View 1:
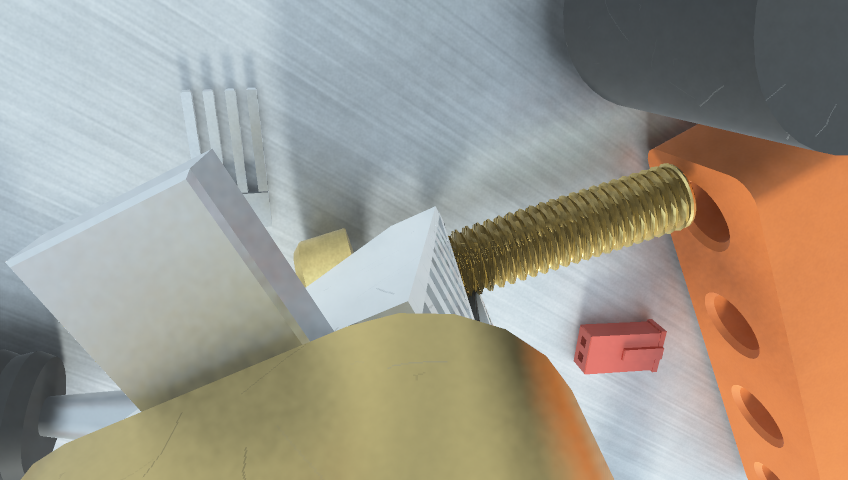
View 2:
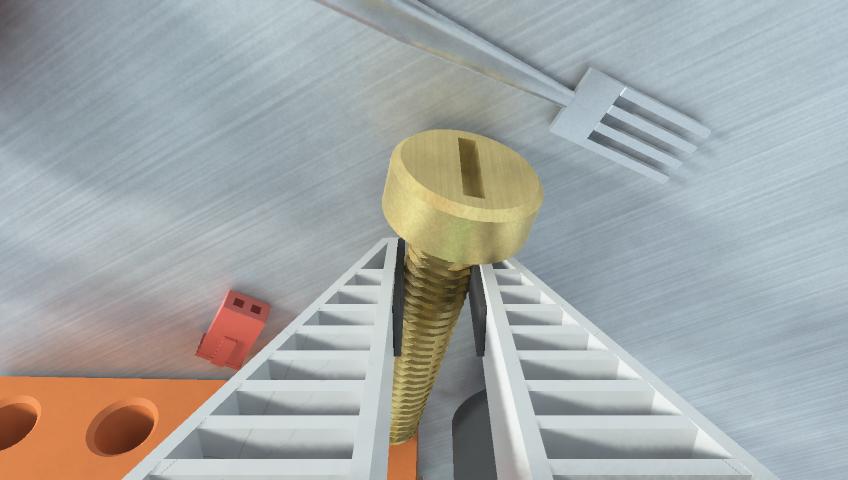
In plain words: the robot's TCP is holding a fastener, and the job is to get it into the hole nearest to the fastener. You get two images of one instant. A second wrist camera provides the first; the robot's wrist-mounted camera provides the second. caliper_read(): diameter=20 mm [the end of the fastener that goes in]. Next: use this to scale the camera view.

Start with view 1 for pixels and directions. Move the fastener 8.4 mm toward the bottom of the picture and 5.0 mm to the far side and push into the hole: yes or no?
No. Swing the fastener's rear end 10 degrees toward the bottom of the picture and 6 degrees to the far side, pivoting on its tip. Then make that move, and guide it straight in.
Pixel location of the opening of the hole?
(699, 215)
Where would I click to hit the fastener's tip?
(676, 195)
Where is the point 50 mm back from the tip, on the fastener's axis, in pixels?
(514, 246)
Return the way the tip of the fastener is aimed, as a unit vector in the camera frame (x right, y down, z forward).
[0.95, -0.30, 0.10]
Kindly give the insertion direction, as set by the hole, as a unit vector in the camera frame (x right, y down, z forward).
[0.88, -0.48, 0.02]
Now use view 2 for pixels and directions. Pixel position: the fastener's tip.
(390, 421)
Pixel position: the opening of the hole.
(363, 430)
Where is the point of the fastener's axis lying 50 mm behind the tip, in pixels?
(419, 327)
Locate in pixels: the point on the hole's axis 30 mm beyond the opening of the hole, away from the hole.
(357, 378)
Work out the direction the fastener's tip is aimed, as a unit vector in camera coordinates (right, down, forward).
[-0.21, 0.76, 0.61]
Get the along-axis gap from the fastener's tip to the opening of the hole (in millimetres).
4.8 mm
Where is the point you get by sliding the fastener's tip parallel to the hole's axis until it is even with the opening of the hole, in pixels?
(390, 429)
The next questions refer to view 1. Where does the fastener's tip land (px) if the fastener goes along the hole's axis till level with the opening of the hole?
(690, 187)
